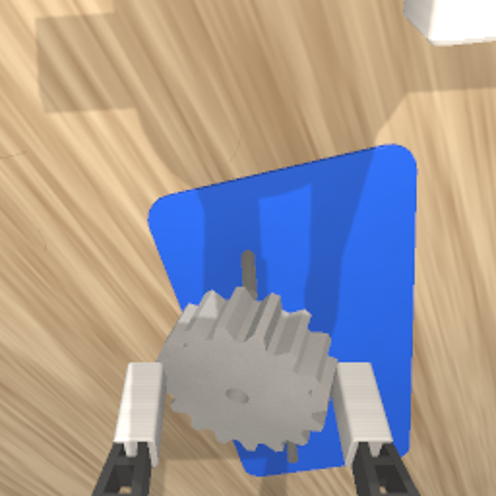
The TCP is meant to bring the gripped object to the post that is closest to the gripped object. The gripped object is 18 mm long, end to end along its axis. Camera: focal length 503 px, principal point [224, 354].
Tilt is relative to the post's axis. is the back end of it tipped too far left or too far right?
left
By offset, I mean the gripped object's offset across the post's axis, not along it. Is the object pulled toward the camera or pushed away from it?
pulled
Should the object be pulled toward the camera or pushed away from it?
pushed
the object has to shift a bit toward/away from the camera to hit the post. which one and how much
away, 4 mm
